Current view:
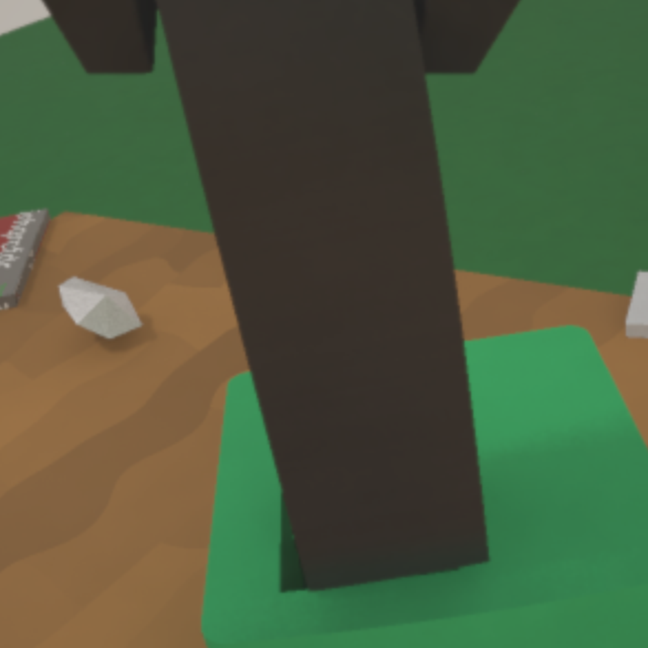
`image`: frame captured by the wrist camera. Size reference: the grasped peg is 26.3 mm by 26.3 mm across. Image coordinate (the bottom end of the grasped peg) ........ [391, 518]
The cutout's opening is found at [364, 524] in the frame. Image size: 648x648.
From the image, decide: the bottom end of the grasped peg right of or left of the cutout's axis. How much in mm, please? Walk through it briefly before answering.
Tip at [391, 518], cutout at [364, 524]
Gap along the axis ≈ 2.2 mm
Pushed straight in, it lands at [392, 529]
Its miss has a component of 27.5 px right
Scale that way ≈ 6.42 px/mm
Offset = 27.5 / 6.42 = 4.3 mm
Final answer: 4.3 mm right

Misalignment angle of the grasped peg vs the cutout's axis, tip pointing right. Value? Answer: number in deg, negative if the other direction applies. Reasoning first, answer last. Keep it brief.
Tip at [391, 518]
50 mm back along its center line: [334, 226]
If it were straight, that would be at [348, 222]
The difference has a component of 14.4 px left
At about 7.81 px/mm, that's 14.4 / 7.81 = 1.8 mm
Its top leans asin(1.8 / 50) = 2° that way, so its tip points right
Final answer: 2

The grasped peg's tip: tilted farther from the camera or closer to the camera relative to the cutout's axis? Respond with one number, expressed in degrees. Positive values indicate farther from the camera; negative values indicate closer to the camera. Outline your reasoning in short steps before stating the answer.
If it were straight, the grasped peg would be seen about 49° from end-on
It's seen about 49° from end-on
Its top leans 49 - 49 = 0°
Final answer: 0

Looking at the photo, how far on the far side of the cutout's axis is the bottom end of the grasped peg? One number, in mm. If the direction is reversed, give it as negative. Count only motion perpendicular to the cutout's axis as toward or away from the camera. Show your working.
Tip at [391, 518], cutout at [364, 524]
Gap along the axis ≈ 2.2 mm
Pushed straight in, it lands at [392, 529]
Its miss has a component of 9.6 px closer to the camera
Scale that way ≈ 4.17 px/mm
Offset = 9.6 / 4.17 = 2.3 mm
Final answer: -2.3
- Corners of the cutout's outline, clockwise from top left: [281, 482], [438, 461], [459, 569], [279, 592]
